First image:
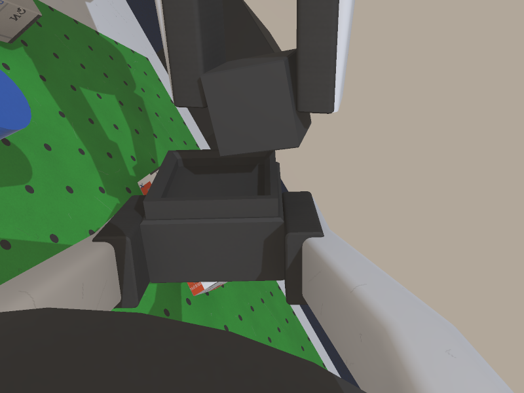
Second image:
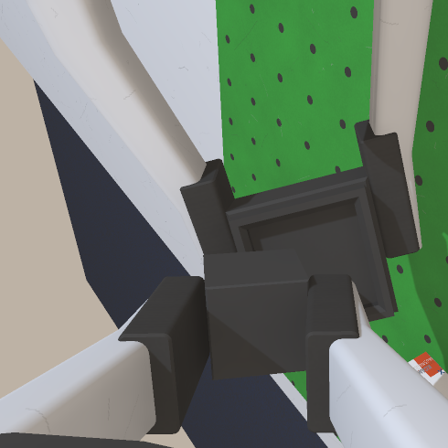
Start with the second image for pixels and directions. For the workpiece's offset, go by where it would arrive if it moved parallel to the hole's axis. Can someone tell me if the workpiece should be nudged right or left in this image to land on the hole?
It should be nudged right.
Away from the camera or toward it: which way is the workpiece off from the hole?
away
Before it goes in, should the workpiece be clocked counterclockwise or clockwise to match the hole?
counterclockwise
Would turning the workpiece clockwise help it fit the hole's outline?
No.
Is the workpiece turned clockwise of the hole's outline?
Yes.
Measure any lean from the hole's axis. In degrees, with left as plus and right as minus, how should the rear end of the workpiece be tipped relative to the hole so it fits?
+11°
